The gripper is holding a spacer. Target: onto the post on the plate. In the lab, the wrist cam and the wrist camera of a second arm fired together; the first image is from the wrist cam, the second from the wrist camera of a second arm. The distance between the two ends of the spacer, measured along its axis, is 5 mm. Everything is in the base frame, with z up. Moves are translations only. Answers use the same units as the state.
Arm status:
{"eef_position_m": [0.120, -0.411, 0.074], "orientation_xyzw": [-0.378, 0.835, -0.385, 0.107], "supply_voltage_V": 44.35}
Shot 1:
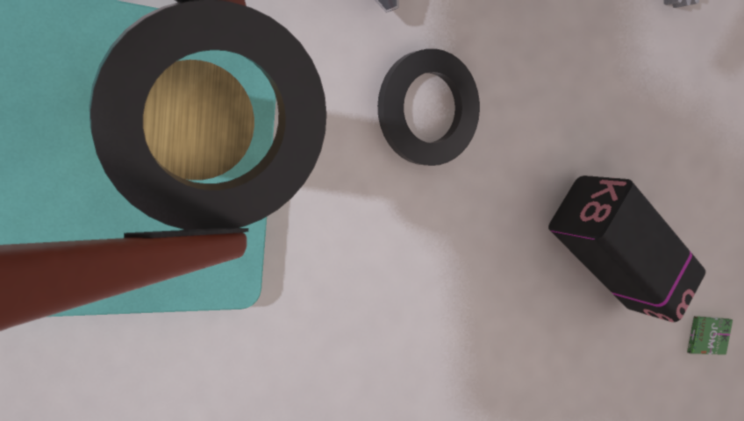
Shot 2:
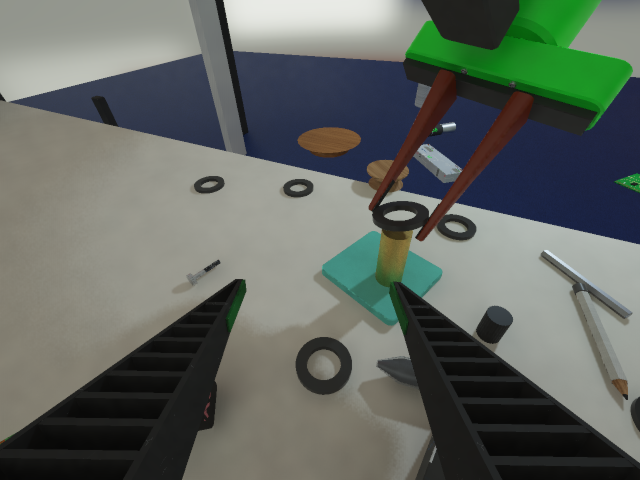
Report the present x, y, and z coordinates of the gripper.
[0.120, -0.411, 0.074]

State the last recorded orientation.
[-0.378, 0.835, -0.385, 0.107]

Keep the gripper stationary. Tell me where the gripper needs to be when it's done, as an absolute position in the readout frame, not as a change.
[0.120, -0.411, 0.074]
